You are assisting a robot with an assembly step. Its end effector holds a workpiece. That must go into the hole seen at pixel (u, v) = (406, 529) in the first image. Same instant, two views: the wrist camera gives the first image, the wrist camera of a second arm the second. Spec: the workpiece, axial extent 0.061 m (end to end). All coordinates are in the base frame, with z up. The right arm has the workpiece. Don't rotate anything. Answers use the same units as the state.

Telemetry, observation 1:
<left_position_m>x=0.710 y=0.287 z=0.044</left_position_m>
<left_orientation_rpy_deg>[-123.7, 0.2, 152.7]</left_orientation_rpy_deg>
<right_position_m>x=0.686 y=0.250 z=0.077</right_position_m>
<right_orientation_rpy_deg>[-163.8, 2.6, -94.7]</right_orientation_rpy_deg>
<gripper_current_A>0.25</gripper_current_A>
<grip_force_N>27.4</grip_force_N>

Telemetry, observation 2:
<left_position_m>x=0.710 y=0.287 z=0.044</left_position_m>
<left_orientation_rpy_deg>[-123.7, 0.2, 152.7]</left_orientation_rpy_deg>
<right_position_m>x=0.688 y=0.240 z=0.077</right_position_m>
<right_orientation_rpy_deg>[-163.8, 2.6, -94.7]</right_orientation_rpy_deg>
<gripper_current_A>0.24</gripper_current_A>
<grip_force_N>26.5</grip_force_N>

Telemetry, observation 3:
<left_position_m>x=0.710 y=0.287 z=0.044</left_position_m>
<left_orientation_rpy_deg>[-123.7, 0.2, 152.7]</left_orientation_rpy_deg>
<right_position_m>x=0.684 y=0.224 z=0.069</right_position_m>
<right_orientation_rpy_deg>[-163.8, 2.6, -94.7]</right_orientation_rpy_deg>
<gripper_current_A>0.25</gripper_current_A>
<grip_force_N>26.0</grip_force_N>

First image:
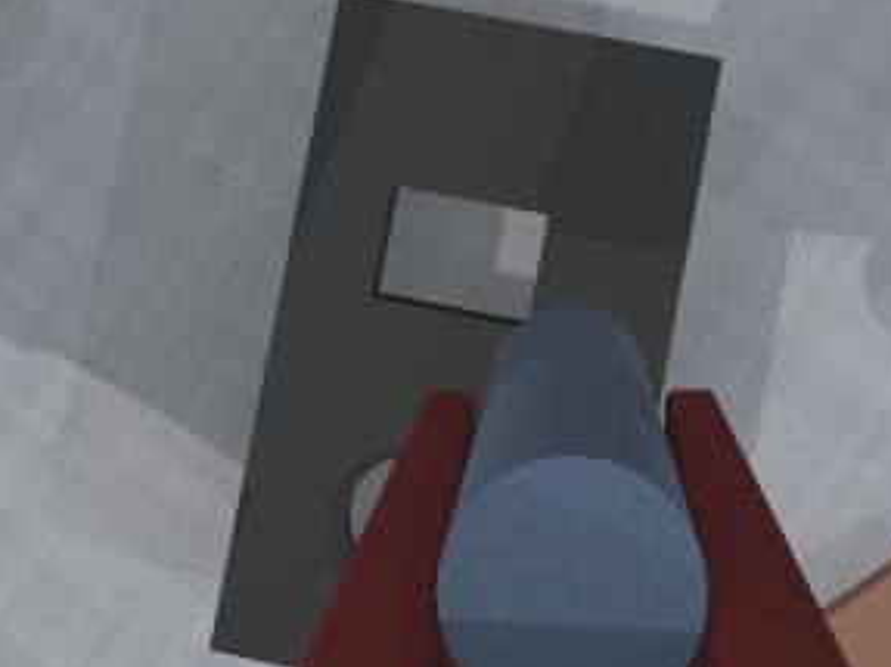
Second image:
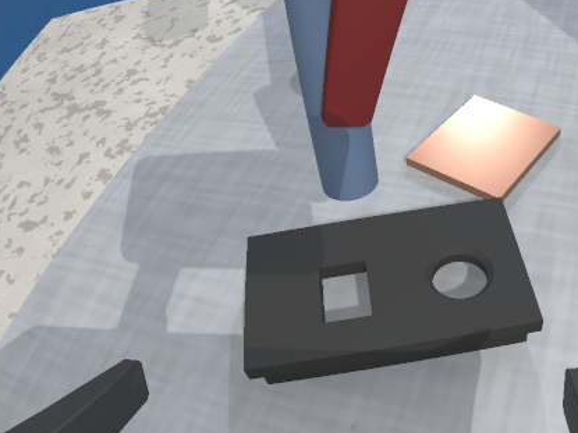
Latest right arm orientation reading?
[-163.8, 2.6, -94.7]
